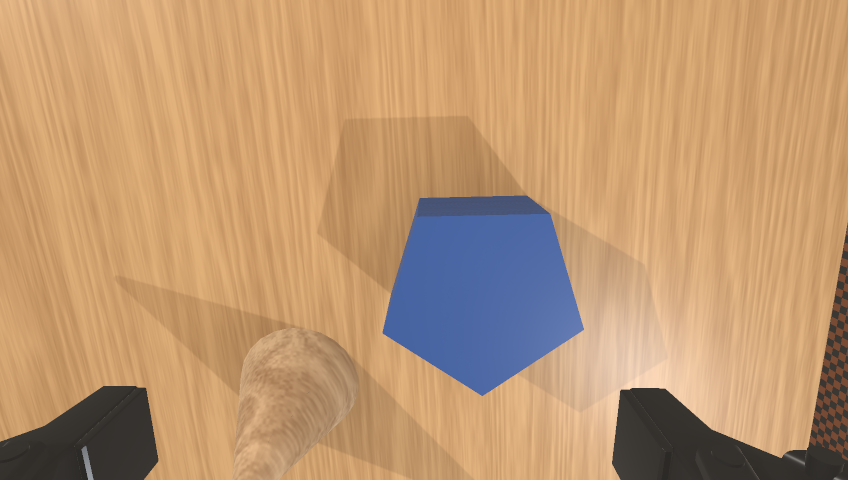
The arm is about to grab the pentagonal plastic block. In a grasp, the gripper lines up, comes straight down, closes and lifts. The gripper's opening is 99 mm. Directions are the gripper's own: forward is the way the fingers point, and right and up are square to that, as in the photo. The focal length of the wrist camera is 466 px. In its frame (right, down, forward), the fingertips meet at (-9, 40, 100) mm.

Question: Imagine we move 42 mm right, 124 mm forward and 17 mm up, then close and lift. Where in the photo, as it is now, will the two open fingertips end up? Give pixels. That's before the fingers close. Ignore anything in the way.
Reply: (392, 224) and (607, 224)

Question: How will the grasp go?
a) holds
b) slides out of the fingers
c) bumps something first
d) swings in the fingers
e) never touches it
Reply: a

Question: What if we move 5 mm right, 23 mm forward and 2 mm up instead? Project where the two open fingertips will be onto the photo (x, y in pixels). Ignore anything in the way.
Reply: (222, 362) and (600, 363)

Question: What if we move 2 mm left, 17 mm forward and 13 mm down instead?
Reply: (191, 425) and (576, 427)
